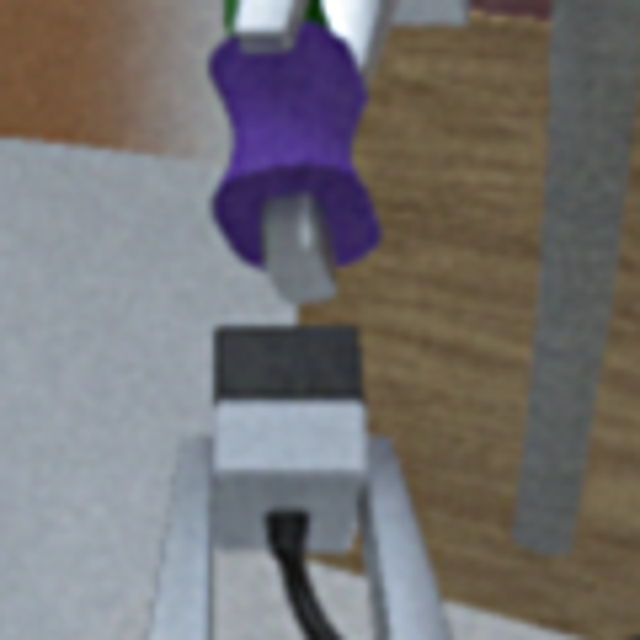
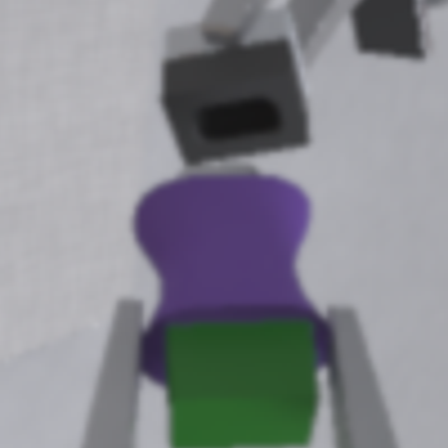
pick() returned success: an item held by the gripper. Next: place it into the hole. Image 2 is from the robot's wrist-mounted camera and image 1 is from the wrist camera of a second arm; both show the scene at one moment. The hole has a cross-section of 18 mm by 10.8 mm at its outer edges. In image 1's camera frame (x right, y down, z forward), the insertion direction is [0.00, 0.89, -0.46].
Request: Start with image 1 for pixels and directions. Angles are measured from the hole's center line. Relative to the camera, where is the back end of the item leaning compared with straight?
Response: Toward the camera
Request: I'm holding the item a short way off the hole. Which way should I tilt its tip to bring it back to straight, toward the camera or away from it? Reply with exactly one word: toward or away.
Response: toward
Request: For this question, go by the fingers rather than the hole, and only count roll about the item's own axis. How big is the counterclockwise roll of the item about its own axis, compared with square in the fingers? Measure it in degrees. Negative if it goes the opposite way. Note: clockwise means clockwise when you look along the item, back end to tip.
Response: 0.0
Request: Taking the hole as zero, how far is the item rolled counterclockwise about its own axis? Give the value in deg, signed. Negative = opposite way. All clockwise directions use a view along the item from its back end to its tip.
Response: -16.3
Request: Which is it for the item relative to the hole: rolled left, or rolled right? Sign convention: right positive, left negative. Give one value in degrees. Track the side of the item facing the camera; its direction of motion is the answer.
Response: -16.3
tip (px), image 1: (300, 278)
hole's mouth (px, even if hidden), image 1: (283, 375)
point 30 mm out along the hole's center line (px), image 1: (278, 220)
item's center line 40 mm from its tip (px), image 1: (289, 88)
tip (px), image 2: (217, 181)
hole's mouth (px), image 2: (236, 122)
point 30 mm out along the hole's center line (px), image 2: (238, 227)
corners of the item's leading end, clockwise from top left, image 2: (176, 165), (260, 163), (257, 197), (176, 198)
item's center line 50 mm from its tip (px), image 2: (240, 394)
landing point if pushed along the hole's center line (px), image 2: (218, 112)
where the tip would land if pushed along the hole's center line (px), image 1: (304, 386)
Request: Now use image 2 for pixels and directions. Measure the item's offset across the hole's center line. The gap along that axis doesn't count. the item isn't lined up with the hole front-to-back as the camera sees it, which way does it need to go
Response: back, away from the camera
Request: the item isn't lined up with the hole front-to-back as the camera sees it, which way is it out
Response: forward, toward the camera
